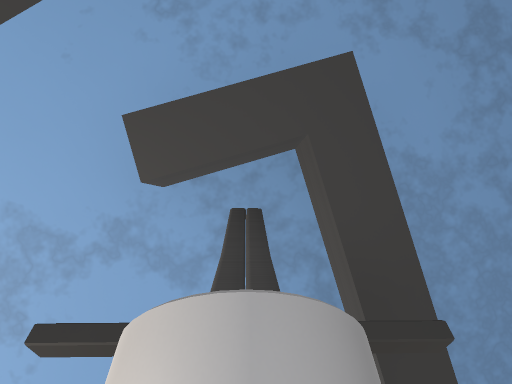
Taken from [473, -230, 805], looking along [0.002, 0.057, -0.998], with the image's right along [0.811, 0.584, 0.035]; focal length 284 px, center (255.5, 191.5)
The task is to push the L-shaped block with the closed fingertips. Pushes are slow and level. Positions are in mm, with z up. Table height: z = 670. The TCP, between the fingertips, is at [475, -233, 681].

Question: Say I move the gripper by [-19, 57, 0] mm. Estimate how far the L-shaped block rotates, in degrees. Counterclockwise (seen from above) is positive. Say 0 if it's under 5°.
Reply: -22

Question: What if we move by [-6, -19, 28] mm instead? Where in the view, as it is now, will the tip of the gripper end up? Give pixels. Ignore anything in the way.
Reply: [196, 251]
